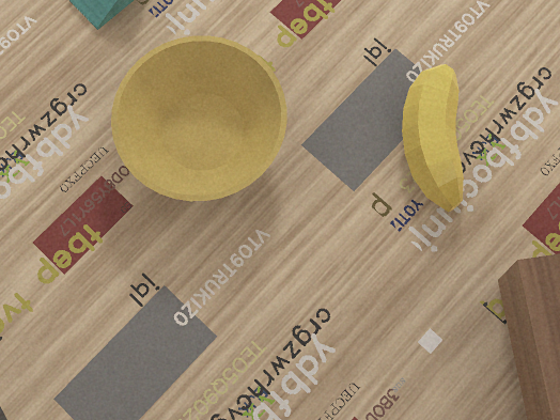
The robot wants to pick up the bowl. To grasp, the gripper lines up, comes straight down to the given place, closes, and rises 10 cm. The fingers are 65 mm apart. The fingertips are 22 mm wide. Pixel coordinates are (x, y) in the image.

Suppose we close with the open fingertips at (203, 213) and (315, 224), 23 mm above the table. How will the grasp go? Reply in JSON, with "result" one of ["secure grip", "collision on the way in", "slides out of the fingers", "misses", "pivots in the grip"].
{"result": "collision on the way in"}
